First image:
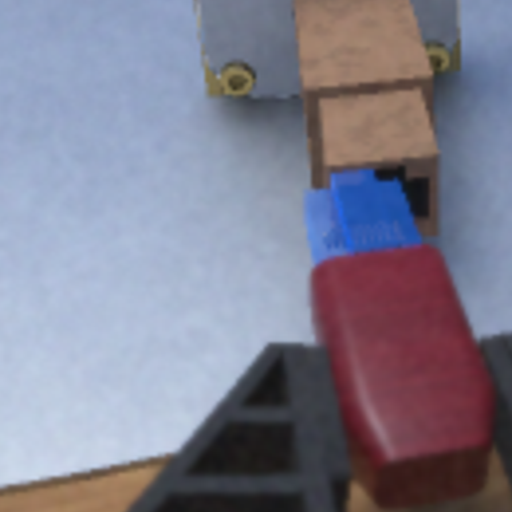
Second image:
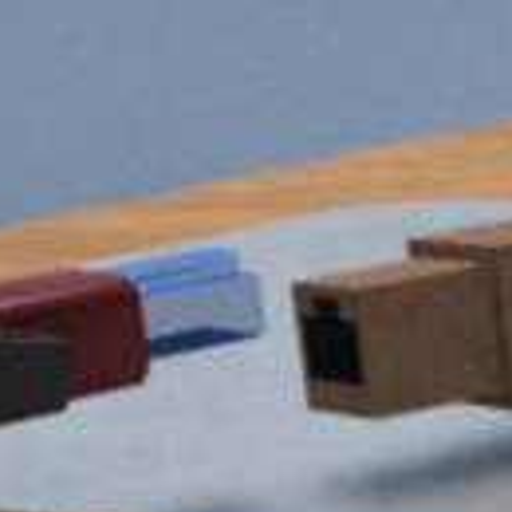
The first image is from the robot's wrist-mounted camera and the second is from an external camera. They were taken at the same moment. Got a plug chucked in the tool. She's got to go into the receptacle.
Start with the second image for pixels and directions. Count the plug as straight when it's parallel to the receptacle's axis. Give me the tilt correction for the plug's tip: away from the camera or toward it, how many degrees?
Toward the camera, 5°

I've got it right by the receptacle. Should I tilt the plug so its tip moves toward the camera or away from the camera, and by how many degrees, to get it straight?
Tip toward the camera, 5°

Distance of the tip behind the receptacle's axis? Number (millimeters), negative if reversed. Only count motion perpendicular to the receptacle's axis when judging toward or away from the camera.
3.9

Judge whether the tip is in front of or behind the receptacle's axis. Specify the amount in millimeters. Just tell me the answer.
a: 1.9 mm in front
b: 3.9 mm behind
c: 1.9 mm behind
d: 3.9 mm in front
b

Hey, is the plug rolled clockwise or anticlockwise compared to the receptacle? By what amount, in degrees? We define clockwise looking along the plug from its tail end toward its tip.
2° clockwise

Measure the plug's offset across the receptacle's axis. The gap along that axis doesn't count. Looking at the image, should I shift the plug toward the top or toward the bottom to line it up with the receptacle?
Shift it toward the bottom of the image.

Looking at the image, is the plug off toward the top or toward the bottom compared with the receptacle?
It's off toward the top of the image.

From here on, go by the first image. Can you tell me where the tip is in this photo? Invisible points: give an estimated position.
[351, 205]

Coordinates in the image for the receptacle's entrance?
[385, 202]

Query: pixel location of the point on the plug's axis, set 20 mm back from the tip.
[385, 316]

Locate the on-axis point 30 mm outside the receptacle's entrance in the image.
[416, 366]

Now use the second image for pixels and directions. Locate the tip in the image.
[233, 299]

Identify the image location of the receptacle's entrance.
[332, 350]

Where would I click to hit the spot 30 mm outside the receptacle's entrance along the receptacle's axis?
[72, 404]

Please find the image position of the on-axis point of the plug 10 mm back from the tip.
[151, 316]

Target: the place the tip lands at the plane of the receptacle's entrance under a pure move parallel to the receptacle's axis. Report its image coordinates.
[300, 286]

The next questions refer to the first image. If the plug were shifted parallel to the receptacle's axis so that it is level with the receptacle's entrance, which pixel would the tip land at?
[345, 166]

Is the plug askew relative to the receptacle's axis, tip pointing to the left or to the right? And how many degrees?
5° left

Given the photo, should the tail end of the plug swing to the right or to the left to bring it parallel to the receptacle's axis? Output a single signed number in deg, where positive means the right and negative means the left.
-5
